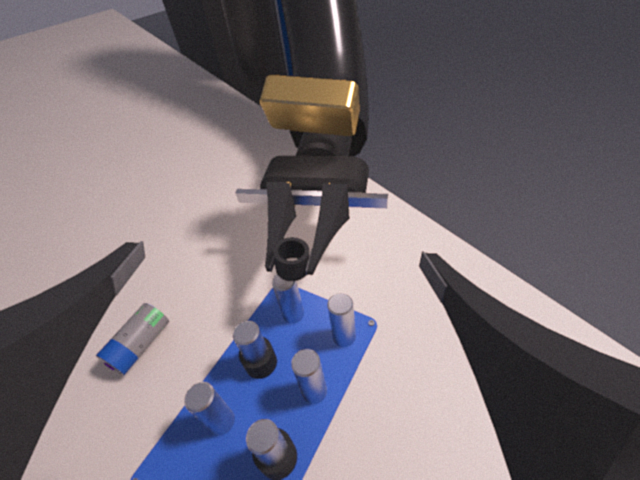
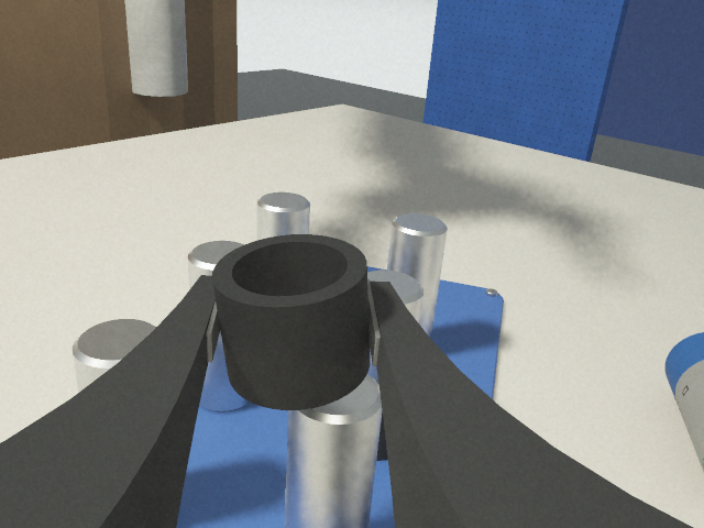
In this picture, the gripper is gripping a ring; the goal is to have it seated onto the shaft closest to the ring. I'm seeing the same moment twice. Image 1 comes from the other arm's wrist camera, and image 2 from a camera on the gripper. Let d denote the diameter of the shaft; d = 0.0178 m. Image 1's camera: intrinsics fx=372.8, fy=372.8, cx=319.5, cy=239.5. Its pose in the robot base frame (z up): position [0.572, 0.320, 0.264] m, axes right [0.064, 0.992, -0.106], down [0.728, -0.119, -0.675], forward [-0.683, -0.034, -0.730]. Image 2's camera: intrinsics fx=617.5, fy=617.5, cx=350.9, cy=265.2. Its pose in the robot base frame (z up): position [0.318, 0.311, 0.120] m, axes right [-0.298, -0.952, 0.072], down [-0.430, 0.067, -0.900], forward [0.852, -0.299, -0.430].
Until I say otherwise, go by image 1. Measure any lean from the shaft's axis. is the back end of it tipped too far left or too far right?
right
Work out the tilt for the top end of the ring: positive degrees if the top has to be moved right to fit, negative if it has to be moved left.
-7°
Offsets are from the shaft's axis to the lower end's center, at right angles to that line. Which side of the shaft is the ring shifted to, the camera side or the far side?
The far side, 1.3 mm.
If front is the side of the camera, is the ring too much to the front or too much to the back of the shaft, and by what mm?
Too much to the back, 1.3 mm.
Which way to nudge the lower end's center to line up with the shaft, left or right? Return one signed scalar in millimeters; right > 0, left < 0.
-8.6
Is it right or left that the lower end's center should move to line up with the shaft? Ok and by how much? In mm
8.6 mm left
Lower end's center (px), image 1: [292, 268]
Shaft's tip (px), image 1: [283, 280]
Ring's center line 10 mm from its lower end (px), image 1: [291, 258]
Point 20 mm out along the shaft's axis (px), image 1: [278, 262]
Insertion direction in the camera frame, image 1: [0.11, 0.68, 0.73]
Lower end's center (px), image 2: [299, 364]
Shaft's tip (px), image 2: [336, 388]
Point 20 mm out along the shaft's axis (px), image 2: [344, 294]
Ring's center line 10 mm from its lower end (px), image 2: [294, 315]
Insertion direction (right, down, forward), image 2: [-0.07, 0.90, 0.43]
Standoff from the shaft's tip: 8.6 mm
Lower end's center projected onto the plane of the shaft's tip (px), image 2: [297, 404]
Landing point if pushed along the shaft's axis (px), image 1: [294, 275]
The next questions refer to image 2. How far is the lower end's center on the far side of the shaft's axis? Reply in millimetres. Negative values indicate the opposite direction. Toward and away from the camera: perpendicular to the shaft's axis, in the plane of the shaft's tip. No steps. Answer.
-5.2
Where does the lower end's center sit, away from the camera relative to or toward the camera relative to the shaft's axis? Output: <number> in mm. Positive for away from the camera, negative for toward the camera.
-5.2
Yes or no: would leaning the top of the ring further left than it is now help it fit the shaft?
no
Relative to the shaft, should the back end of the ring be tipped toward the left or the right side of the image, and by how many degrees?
Toward the right side, 6 degrees
